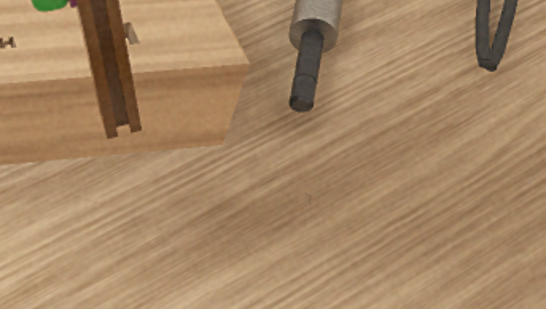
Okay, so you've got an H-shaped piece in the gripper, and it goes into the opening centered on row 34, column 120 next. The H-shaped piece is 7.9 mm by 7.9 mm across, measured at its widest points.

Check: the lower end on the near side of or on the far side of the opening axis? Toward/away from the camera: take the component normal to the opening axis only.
Near side

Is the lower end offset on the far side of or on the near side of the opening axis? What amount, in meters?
Near side, 0.0363 m

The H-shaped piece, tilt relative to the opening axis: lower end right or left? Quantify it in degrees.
Right, 14°

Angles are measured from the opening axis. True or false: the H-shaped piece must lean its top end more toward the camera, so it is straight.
False

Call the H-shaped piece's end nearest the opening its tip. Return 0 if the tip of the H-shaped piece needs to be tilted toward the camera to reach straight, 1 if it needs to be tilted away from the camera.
0
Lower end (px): [120, 120]
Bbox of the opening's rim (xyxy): [101, 22, 139, 45]
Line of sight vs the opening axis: 49°
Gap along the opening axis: 0.0062 m
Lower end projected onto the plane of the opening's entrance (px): [115, 139]
